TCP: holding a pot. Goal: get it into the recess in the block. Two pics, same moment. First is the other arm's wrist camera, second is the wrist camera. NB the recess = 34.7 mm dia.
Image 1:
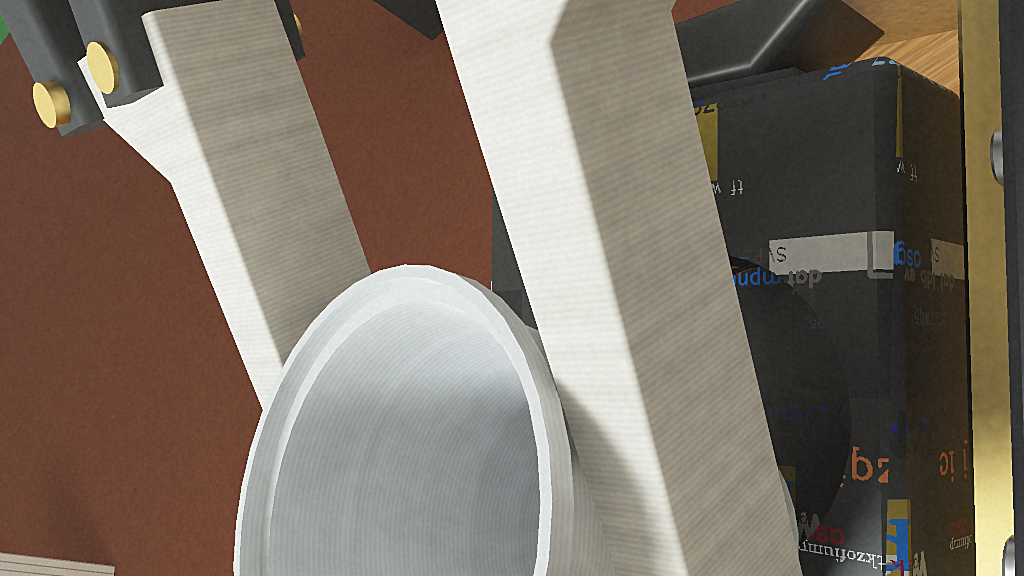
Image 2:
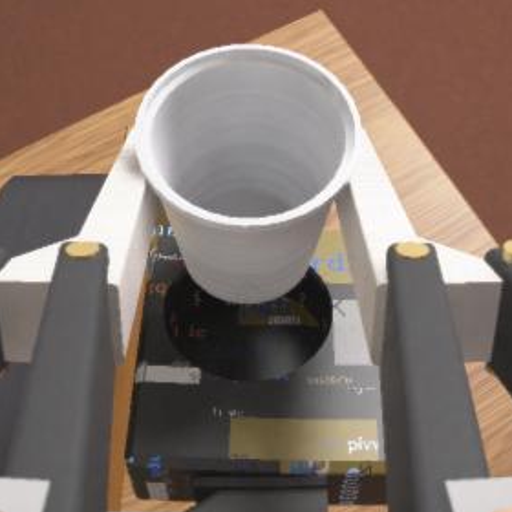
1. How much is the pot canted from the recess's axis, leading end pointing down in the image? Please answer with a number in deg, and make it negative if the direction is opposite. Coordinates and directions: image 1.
10
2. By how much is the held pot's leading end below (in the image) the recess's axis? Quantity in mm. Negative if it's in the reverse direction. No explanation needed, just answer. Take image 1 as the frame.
12.8
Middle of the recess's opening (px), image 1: [700, 410]
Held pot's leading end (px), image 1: [679, 537]
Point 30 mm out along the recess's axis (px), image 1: [499, 423]
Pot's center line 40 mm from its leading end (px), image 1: [365, 515]
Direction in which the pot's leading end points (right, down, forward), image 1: [0.71, 0.23, 0.66]
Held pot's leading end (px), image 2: [247, 245]
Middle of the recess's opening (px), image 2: [248, 308]
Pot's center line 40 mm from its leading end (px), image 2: [247, 128]
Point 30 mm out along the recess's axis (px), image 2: [248, 210]
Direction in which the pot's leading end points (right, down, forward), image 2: [-0.01, 0.58, 0.81]
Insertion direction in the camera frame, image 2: [-0.01, 0.71, 0.71]
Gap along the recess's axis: 4.6 mm
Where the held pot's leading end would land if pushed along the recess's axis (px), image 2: [247, 259]
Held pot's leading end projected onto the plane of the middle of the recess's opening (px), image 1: [704, 532]
